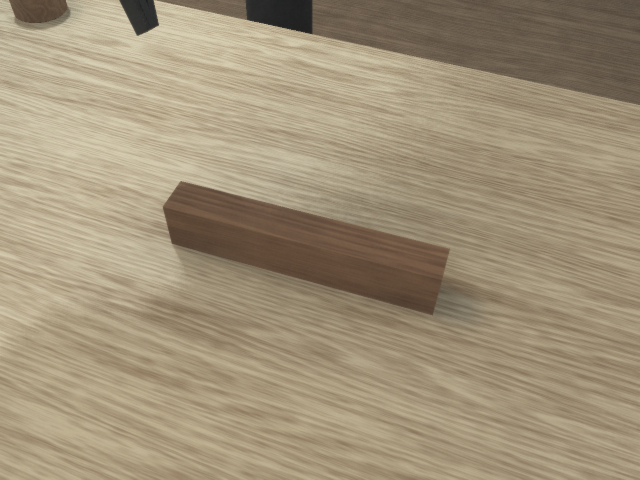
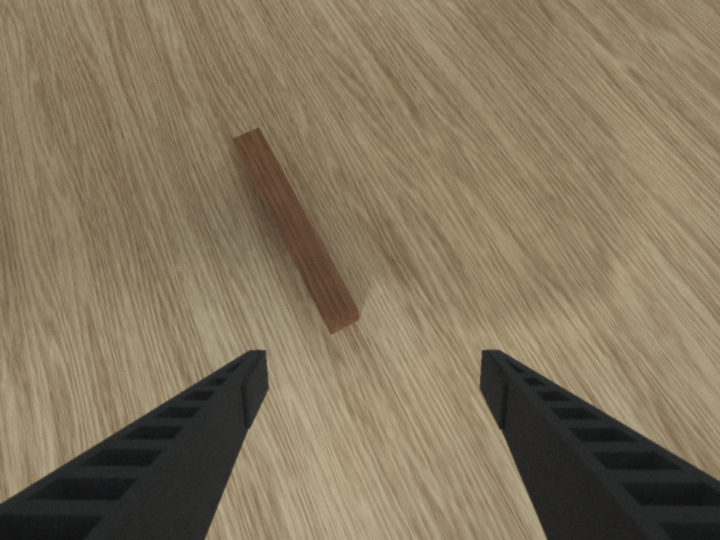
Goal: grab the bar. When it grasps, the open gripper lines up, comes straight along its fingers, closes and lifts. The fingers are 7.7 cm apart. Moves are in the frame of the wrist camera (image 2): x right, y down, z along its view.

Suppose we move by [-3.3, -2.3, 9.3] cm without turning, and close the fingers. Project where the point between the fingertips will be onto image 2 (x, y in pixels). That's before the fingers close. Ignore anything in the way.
[312, 291]

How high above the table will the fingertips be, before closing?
1.6 cm

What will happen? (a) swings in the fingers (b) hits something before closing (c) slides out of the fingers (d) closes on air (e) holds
e
